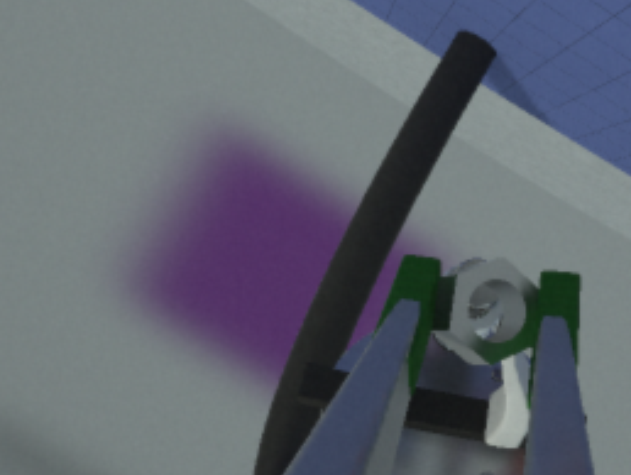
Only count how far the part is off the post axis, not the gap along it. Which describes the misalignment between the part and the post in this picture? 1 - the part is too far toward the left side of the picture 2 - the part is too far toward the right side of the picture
1
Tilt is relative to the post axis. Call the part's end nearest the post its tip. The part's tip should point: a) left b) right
b
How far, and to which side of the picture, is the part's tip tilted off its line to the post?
21° to the left
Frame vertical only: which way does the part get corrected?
Toward the top
